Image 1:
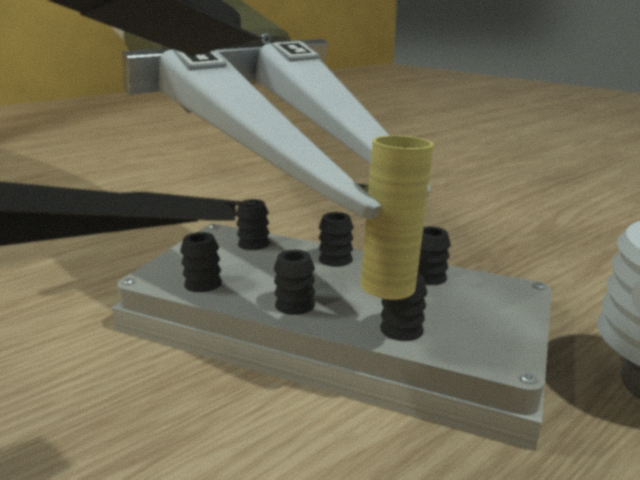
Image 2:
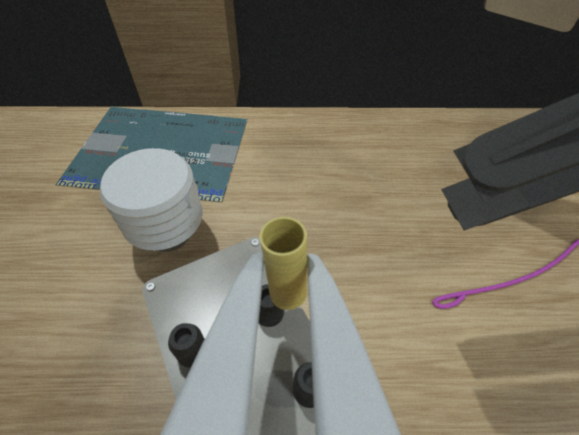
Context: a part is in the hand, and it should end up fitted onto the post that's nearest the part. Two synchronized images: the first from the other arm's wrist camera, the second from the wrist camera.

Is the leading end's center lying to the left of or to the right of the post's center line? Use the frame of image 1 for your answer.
Left
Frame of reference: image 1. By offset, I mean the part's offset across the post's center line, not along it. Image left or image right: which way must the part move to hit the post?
Image right
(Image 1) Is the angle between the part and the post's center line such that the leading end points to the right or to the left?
Left
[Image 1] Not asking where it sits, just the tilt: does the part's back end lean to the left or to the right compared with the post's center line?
Right
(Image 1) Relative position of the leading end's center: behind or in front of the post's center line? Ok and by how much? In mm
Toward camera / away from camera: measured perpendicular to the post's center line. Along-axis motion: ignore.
9 mm in front
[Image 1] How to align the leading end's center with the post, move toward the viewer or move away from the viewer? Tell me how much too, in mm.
9 mm away
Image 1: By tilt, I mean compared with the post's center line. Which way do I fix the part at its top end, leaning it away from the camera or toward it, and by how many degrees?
Toward the camera, 2°
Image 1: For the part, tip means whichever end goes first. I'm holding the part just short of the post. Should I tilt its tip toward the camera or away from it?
Away from the camera.
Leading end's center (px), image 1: (387, 286)
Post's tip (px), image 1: (405, 277)
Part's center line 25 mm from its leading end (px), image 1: (394, 224)
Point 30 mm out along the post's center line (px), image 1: (410, 205)
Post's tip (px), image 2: (268, 295)
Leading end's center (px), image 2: (288, 292)
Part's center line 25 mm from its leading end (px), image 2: (286, 270)
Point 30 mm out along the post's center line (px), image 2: (266, 268)
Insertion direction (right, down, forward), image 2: [-0.02, 0.61, 0.79]
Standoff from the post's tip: 1 mm
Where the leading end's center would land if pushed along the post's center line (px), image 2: (288, 293)
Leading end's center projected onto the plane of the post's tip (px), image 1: (387, 288)
